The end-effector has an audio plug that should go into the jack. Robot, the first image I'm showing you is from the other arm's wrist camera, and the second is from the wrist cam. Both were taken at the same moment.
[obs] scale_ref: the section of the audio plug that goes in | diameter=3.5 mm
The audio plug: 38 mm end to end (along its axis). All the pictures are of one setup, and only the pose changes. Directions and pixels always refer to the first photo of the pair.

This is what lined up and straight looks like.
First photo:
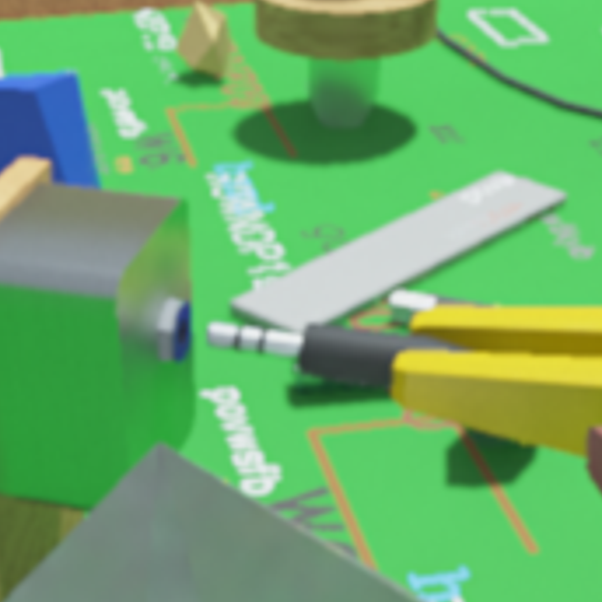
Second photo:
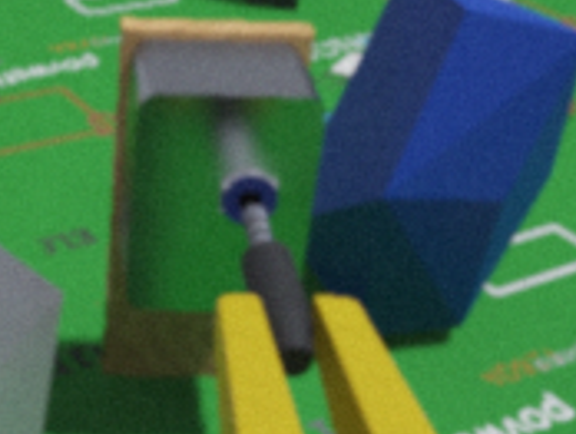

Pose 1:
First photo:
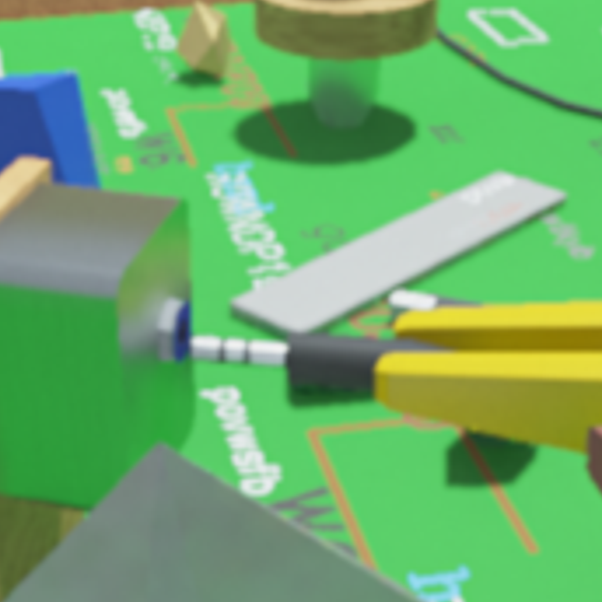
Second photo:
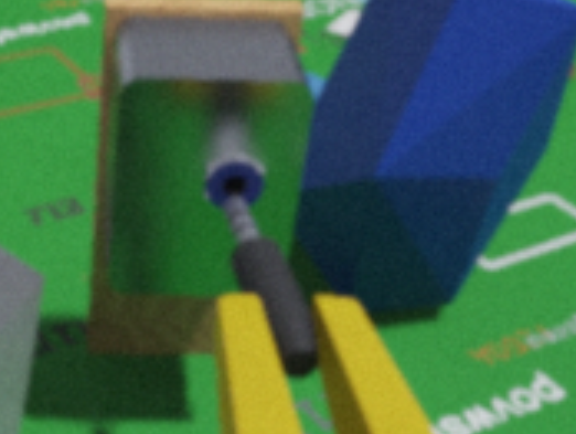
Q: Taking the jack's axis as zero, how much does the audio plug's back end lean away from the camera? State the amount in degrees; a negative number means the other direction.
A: 5

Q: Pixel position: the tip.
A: [191, 349]

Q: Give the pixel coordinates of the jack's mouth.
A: [182, 331]

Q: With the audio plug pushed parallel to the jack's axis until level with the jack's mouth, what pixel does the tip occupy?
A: [183, 348]

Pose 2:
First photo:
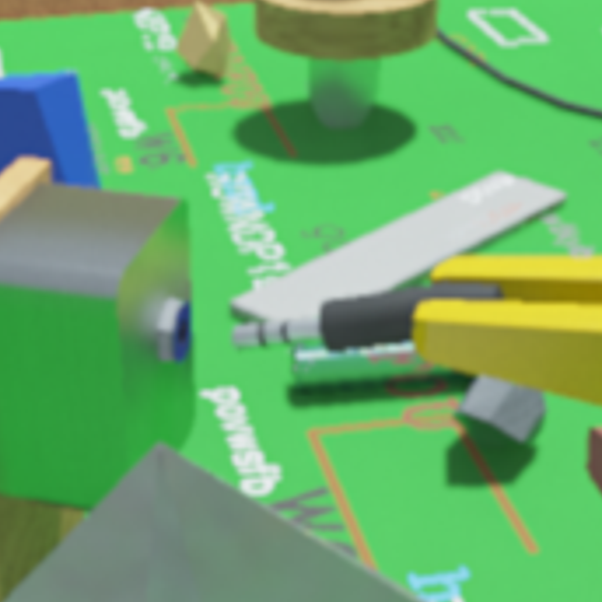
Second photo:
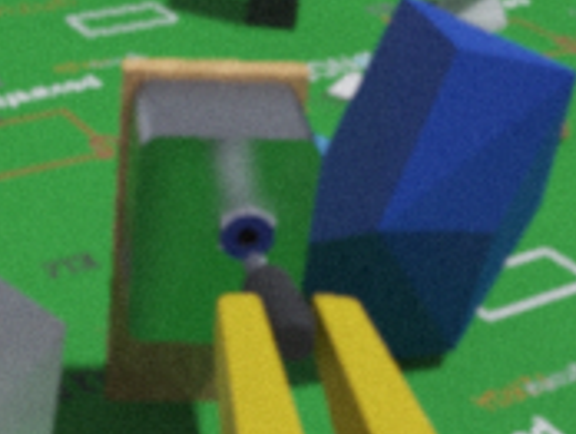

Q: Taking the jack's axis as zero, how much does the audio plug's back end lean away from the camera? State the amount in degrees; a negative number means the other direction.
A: -10

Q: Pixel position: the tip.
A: [235, 339]

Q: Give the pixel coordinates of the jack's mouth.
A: [182, 331]

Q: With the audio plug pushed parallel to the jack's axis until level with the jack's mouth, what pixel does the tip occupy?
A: [182, 331]

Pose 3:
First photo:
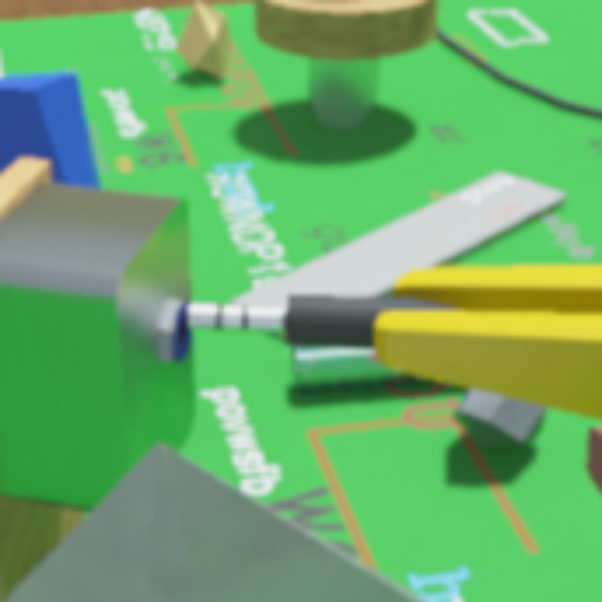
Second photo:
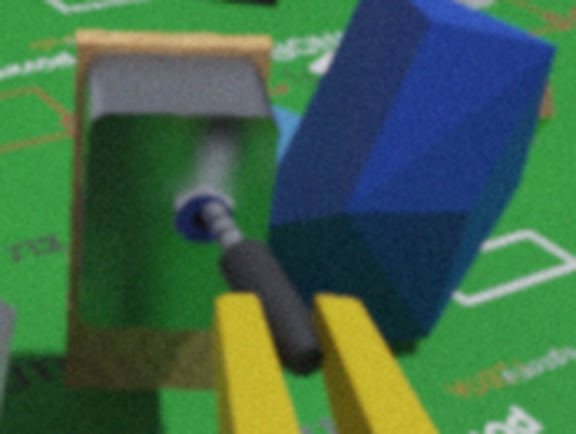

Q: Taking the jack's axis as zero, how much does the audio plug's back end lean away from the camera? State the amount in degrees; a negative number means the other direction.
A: 11

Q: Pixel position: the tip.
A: [187, 316]

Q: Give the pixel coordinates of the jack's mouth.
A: [182, 331]

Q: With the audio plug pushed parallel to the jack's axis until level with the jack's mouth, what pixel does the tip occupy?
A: [184, 316]

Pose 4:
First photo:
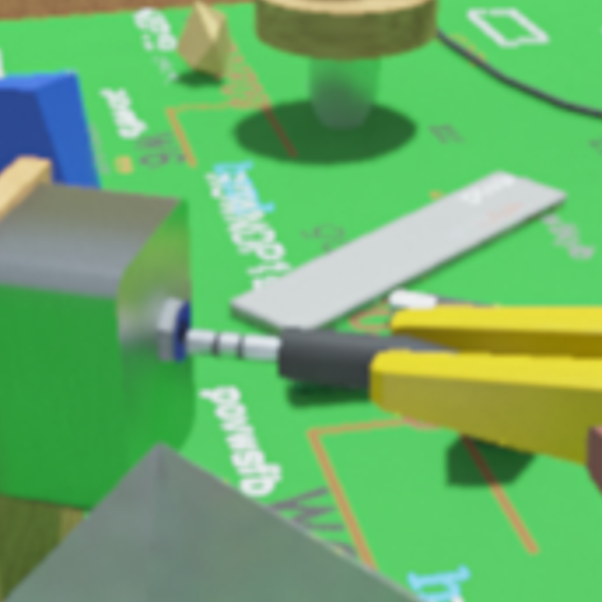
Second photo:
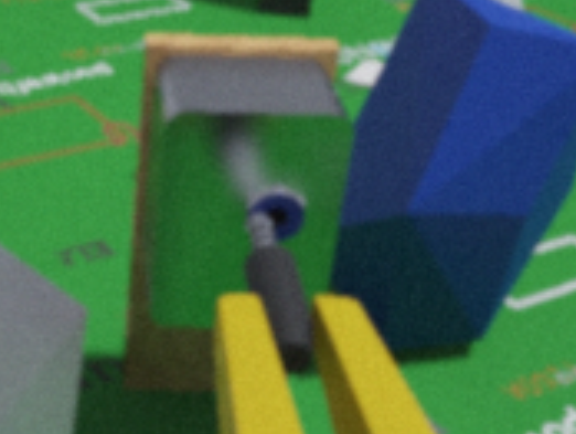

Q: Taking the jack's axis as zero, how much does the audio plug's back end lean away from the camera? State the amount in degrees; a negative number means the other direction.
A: -3

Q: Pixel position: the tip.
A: [188, 342]

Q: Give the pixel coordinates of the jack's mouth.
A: [182, 331]

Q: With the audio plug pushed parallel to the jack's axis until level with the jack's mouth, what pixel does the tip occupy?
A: [175, 340]

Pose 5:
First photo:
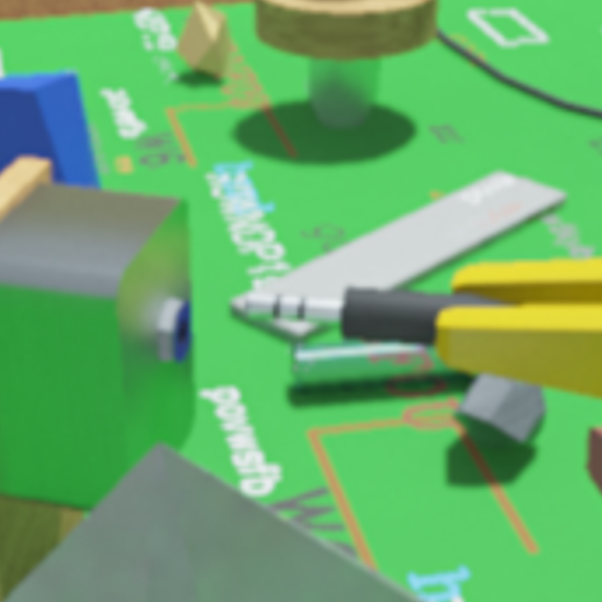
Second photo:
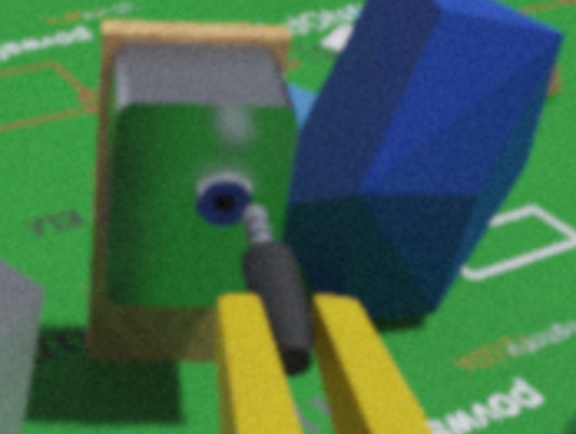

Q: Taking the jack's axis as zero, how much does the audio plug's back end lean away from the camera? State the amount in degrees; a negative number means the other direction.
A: -1

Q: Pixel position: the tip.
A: [247, 305]

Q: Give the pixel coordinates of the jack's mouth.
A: [182, 331]

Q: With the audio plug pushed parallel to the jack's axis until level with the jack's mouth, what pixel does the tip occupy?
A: [188, 297]
